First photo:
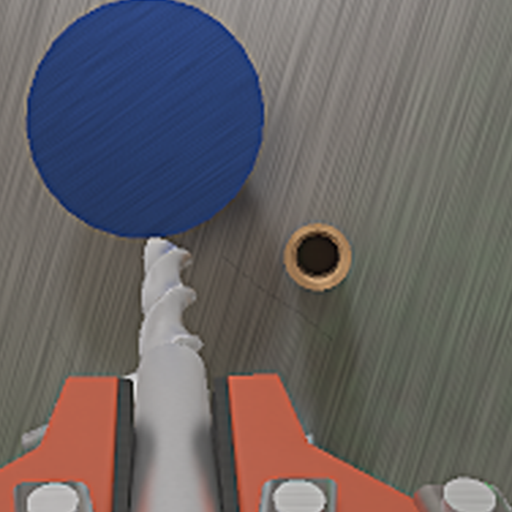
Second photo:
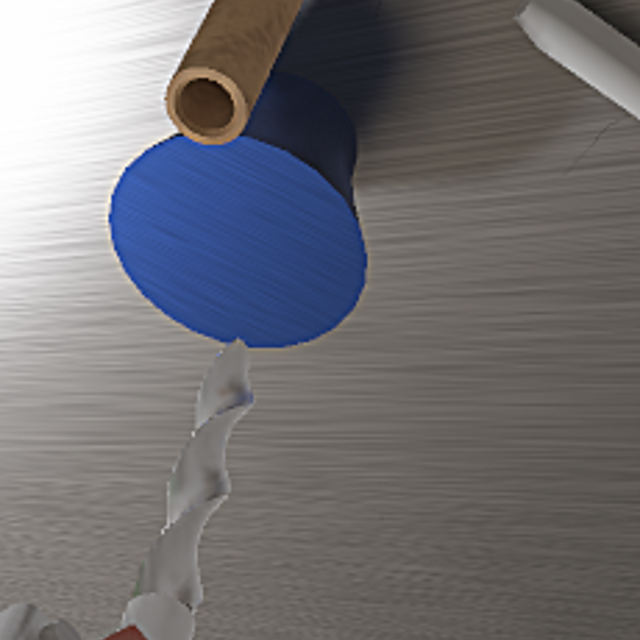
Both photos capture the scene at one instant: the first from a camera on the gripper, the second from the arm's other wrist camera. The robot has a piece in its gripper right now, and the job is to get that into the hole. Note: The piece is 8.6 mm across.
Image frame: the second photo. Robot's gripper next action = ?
Tilt the piece's rear end 17° away from the viewer, pivoting on its leading end. Shift the piece 0.0210 m to the left and 0.0163 m toward the viewer. Then slide it straight in.
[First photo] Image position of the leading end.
[167, 253]
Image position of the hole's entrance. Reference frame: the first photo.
[317, 256]
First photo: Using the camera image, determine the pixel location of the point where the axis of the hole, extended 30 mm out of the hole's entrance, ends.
[317, 259]
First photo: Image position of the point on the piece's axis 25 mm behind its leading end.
[169, 295]
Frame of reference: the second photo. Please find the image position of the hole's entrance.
[205, 107]
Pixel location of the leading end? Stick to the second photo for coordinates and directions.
[236, 362]
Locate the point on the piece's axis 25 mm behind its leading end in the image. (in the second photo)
[209, 455]
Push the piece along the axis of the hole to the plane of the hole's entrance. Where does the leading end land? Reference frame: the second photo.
[288, 234]
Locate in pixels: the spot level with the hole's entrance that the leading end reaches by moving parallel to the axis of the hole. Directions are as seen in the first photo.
[189, 251]
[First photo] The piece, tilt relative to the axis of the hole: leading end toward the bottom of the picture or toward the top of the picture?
Up
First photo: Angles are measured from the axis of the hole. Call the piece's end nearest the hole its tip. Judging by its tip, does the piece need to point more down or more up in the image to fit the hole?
down
